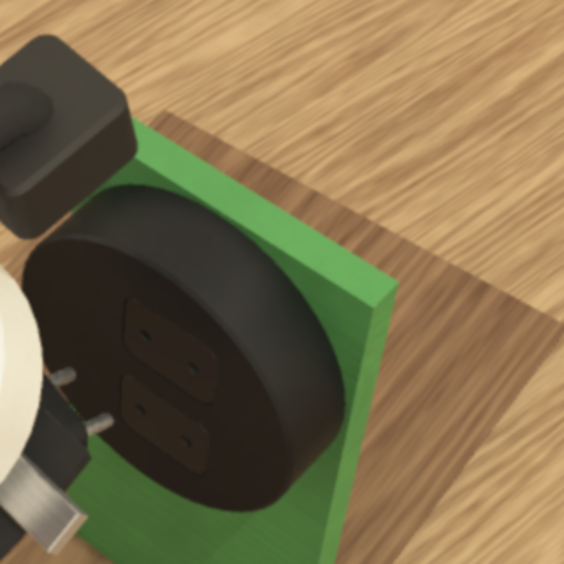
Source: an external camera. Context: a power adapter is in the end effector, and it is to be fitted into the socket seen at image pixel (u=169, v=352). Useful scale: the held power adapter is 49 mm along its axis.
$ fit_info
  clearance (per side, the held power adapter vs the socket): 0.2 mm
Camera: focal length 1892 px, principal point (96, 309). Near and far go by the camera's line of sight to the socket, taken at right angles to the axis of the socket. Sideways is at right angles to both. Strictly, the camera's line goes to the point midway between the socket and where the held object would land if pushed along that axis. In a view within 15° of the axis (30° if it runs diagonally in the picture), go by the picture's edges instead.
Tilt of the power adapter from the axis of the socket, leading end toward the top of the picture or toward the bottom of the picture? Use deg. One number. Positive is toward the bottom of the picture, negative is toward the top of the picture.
14
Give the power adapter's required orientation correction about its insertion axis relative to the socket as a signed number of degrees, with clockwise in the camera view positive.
-12°
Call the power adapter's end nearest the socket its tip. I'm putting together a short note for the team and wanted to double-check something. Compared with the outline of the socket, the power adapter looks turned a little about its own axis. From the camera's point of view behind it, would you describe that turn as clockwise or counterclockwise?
Clockwise
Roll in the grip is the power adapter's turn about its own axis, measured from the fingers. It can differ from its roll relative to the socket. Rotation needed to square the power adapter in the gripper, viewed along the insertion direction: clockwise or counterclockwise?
Counterclockwise
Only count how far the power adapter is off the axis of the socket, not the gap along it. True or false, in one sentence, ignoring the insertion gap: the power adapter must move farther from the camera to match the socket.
False, it must not move farther from the camera.
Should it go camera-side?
Yes.
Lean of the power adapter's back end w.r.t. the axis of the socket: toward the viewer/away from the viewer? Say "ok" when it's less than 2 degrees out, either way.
Toward
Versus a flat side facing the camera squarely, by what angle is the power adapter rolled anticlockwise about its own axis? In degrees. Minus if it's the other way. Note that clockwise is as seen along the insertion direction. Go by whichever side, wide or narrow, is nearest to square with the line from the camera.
22
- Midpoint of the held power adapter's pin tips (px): (90, 395)
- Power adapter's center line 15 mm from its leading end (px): (54, 412)
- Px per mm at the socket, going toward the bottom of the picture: 3.3
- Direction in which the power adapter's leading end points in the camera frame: [0.72, -0.30, 0.63]
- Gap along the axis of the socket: 22 mm
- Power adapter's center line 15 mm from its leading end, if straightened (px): (58, 426)
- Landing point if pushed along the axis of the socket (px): (136, 352)
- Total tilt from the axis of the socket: 19 degrees
